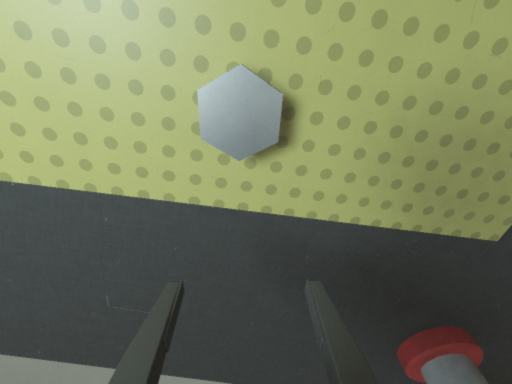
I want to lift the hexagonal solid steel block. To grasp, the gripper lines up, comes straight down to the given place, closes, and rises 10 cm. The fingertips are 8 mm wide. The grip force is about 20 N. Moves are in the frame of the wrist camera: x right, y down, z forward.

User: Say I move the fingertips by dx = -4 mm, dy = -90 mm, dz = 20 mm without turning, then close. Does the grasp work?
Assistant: Yes.

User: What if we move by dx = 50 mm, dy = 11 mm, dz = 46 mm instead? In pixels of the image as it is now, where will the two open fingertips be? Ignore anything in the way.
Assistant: (278, 275) and (364, 274)

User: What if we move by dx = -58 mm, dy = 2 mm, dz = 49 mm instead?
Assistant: (120, 260) and (207, 260)

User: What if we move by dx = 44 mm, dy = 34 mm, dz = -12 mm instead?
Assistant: (275, 374) and (409, 370)

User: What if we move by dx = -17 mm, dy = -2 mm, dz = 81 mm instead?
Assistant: (193, 244) and (265, 244)

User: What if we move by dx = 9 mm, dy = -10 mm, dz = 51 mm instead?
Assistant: (219, 242) and (303, 242)

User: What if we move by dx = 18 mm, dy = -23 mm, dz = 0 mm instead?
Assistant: (221, 238) and (341, 238)

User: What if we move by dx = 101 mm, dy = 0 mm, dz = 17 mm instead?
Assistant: (372, 273) and (474, 272)

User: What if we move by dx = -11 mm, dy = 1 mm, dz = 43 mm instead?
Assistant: (187, 261) and (276, 261)
